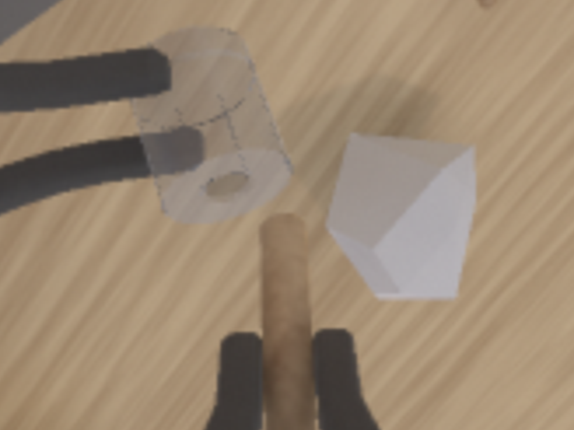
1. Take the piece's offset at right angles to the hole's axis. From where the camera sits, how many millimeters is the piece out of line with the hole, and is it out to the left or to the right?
6.4 mm, to the right
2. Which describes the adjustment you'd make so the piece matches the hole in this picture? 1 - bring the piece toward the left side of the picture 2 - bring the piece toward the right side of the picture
1
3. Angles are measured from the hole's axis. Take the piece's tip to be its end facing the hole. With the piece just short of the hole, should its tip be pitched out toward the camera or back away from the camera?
Out toward the camera
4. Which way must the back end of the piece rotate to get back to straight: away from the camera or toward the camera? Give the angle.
Away from the camera, 3°
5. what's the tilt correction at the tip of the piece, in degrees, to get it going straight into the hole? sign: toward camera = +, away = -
+3°
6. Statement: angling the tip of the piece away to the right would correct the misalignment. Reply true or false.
false
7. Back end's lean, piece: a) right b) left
b
